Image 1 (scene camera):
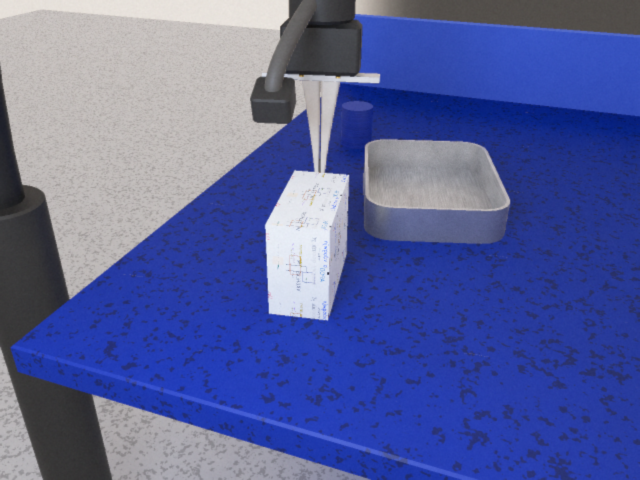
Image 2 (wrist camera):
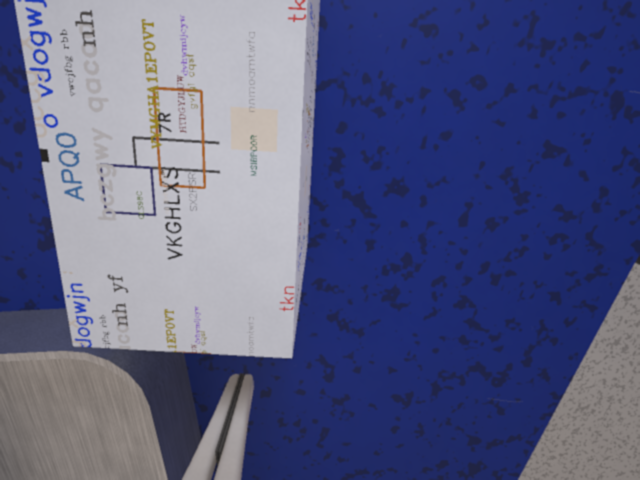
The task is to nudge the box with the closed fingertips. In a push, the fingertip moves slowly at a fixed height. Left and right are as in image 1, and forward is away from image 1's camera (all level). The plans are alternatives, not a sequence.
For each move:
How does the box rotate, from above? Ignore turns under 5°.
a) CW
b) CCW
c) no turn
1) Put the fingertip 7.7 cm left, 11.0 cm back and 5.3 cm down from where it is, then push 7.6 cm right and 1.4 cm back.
b
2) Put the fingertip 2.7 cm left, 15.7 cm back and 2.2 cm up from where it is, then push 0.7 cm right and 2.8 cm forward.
c
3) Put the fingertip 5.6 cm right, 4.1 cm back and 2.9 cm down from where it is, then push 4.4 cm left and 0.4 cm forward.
b
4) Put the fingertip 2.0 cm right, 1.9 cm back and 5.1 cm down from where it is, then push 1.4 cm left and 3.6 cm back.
c
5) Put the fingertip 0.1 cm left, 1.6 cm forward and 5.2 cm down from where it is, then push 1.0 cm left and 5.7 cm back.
c
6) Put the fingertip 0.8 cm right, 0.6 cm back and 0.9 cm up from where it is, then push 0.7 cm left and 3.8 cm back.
c
